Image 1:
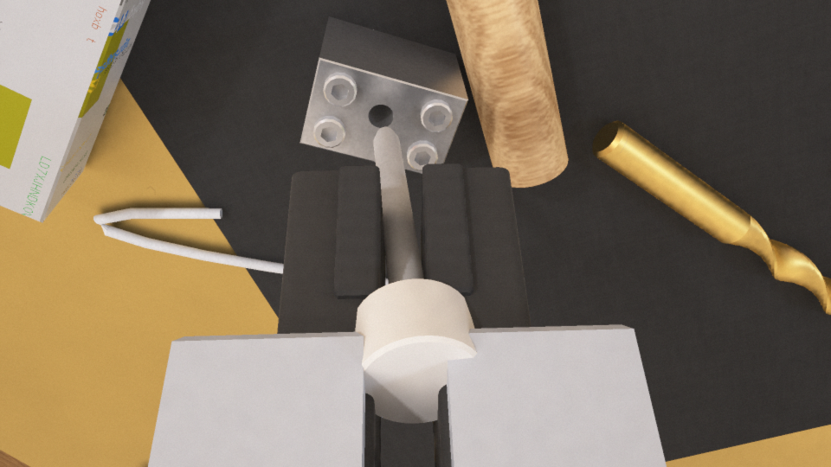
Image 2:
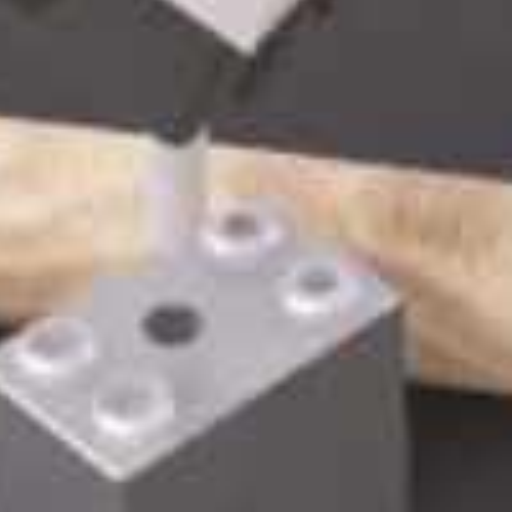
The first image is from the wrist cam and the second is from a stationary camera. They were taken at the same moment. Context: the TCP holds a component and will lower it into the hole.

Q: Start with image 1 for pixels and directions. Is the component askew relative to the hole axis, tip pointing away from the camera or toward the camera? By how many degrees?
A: Toward, 1°
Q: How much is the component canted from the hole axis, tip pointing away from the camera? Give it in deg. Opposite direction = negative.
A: -1
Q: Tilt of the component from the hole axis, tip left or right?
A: Left
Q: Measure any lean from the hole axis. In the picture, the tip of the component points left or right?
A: left
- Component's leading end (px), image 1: [385, 134]
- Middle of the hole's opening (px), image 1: [381, 116]
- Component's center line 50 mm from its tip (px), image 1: [410, 306]
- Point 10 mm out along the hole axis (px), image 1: [380, 137]
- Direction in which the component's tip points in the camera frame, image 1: [-0.11, -0.60, 0.79]
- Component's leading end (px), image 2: [174, 243]
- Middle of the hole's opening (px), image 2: [173, 325]
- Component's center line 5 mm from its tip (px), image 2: [175, 197]
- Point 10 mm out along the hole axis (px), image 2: [168, 238]
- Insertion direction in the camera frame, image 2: [-0.02, 0.81, 0.59]
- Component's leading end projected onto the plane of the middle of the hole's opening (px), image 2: [178, 318]
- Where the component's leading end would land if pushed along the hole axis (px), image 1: [385, 116]
